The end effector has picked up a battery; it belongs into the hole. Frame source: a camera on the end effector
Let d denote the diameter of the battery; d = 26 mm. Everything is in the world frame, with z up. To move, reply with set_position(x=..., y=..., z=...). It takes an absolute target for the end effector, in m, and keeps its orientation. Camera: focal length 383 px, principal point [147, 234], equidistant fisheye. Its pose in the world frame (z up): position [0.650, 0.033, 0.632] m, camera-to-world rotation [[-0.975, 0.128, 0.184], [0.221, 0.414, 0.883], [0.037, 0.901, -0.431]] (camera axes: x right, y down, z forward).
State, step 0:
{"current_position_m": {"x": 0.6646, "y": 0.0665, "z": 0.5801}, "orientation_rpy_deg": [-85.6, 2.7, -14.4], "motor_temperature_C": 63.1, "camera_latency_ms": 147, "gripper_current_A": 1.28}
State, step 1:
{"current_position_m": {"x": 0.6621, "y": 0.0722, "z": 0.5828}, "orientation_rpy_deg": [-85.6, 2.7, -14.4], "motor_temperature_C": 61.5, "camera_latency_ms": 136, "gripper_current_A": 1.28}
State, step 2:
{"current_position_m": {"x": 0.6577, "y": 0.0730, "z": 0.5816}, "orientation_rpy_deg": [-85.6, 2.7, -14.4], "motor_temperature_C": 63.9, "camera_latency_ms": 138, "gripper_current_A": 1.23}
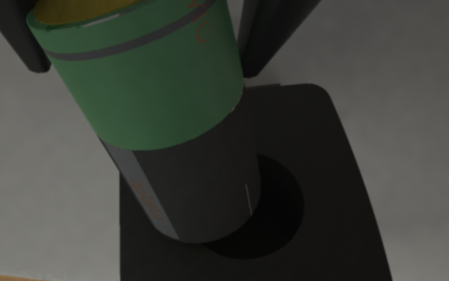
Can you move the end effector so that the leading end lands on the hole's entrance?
set_position(x=0.6488, y=0.0757, z=0.5842)

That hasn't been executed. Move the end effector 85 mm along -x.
set_position(x=0.5727, y=0.0730, z=0.5816)

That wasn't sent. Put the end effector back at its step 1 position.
set_position(x=0.6621, y=0.0722, z=0.5828)
